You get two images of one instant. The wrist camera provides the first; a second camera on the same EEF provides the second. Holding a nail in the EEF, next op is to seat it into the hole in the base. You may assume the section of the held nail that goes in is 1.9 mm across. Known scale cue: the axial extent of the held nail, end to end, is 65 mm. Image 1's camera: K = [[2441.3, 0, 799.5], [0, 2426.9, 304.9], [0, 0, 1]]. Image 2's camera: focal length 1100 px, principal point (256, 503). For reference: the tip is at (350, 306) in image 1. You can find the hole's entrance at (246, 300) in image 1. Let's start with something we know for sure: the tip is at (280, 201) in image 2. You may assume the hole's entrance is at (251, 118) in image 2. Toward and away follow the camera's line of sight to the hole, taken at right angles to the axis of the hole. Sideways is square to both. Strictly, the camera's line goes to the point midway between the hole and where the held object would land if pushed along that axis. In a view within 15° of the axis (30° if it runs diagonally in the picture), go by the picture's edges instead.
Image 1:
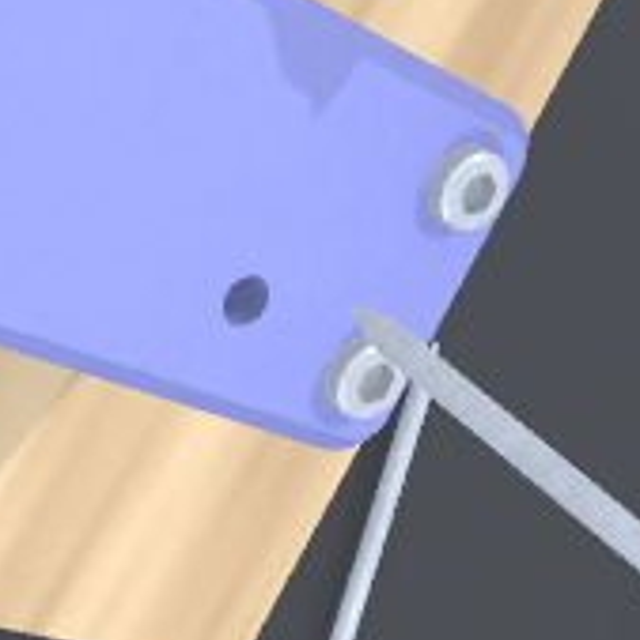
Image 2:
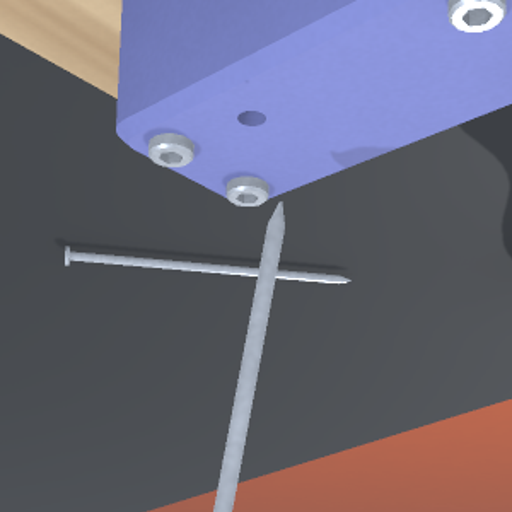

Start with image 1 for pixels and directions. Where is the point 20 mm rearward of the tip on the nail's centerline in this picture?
(600, 513)

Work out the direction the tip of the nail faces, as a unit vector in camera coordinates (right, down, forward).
[-0.71, -0.52, 0.48]

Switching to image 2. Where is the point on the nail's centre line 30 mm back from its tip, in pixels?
(230, 468)

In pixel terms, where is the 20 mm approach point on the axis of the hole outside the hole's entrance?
(247, 293)

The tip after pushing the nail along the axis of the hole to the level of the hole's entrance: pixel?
(282, 125)

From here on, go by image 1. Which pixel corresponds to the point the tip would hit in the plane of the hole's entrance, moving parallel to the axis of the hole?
(253, 242)

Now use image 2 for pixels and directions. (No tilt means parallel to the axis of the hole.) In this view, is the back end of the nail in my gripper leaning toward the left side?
Yes

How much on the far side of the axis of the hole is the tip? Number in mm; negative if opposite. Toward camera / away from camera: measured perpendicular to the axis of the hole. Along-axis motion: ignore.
+1.4

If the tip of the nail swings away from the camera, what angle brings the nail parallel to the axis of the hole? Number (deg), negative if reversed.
0

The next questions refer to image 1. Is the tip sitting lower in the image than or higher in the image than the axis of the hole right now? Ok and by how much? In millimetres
Higher, 2.9 mm

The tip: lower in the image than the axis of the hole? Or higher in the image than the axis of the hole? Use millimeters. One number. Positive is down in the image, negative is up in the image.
-2.9
